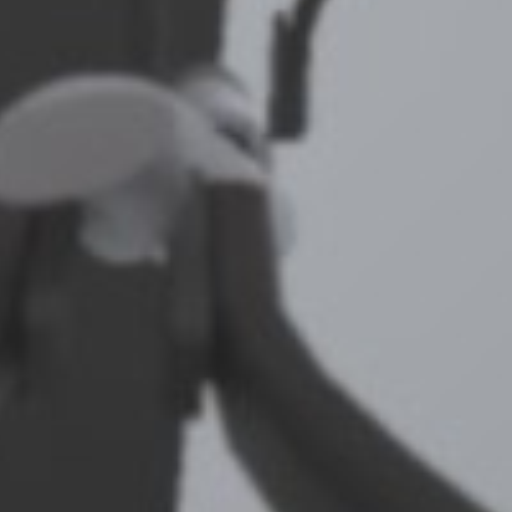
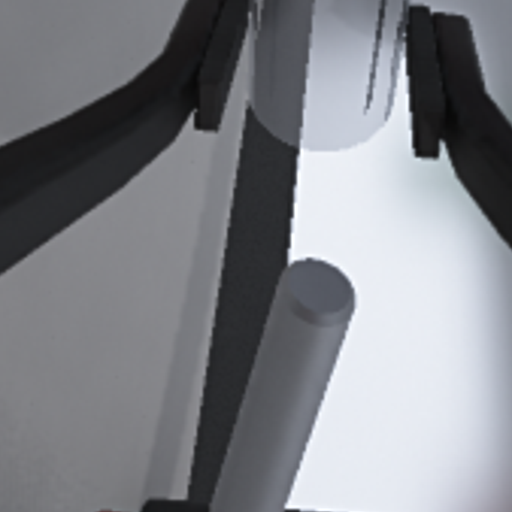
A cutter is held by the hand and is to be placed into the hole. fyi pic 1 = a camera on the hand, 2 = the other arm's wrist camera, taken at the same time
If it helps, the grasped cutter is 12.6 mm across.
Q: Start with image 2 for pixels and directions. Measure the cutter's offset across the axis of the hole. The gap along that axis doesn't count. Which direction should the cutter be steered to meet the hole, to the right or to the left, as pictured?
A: It should be steered to the left.

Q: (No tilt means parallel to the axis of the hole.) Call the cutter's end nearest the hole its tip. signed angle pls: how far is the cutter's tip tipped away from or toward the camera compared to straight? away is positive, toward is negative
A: +15°

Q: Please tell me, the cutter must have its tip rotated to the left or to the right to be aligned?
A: To the left.

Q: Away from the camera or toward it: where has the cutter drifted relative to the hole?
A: Toward it

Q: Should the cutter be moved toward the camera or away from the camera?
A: away from the camera
